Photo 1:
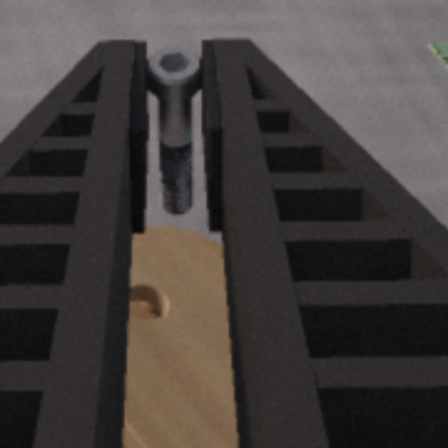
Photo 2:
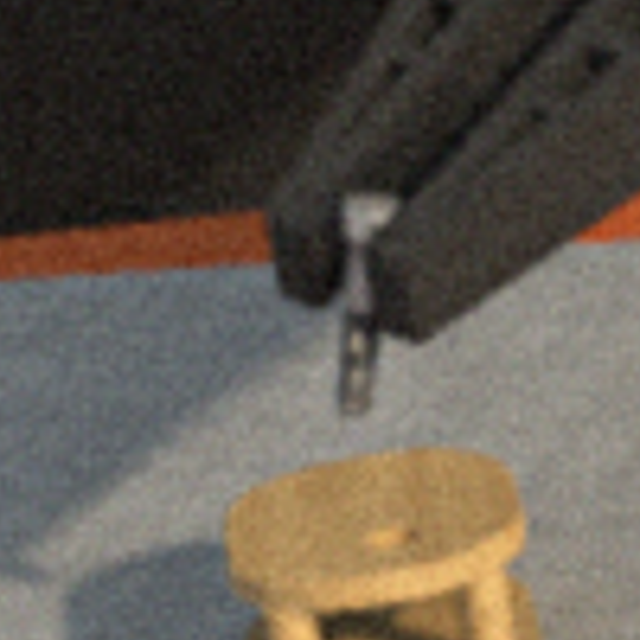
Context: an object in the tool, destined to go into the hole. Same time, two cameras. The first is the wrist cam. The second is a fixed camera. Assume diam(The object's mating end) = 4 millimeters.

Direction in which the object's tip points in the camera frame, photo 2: [-0.15, 0.93, 0.34]
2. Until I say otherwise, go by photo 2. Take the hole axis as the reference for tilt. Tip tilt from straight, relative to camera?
9.3° away from the camera.
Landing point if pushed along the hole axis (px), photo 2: (375, 547)
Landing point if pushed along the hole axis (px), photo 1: (146, 282)
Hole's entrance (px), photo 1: (147, 302)
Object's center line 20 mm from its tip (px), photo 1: (174, 79)
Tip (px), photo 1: (176, 204)
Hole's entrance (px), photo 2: (393, 536)
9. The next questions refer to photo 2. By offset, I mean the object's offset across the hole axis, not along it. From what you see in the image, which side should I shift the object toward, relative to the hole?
The right
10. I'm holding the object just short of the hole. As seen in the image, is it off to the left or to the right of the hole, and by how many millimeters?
To the left, 2.0 mm
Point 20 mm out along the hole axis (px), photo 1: (189, 194)
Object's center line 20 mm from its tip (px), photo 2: (370, 226)
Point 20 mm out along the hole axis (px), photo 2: (364, 349)
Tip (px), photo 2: (353, 409)
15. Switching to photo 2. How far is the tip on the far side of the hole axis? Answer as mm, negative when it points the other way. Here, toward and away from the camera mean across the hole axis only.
-2.6
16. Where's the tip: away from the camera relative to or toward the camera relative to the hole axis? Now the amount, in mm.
Toward, 2.6 mm
